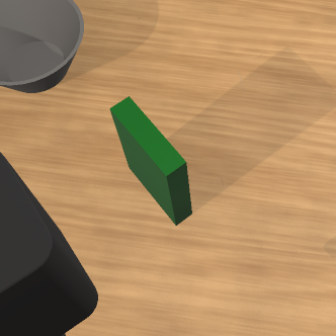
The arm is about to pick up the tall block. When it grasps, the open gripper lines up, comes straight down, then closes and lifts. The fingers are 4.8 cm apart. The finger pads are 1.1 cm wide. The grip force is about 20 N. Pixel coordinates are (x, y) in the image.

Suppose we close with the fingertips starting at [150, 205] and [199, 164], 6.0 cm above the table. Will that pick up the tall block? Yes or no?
Yes
